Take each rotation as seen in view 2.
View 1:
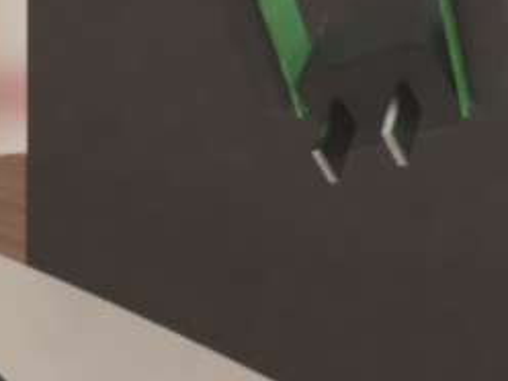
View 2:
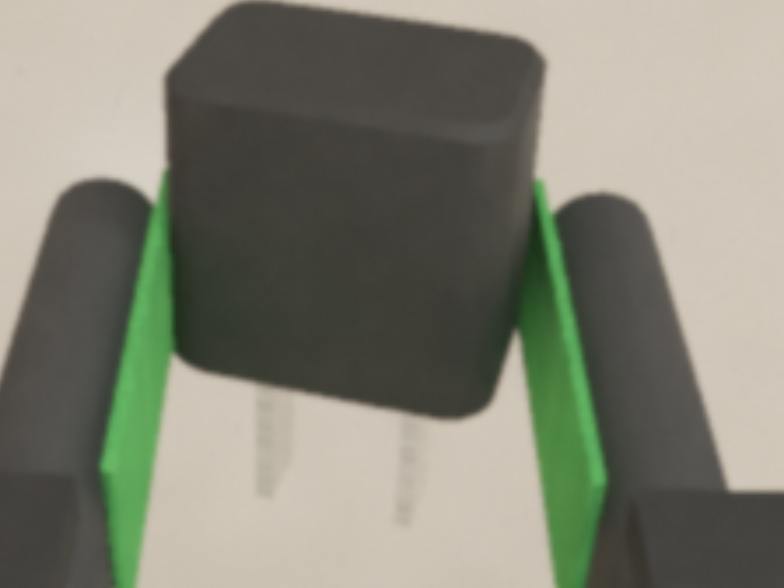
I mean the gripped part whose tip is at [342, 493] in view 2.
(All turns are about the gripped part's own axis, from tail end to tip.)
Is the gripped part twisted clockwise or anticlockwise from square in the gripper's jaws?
Clockwise
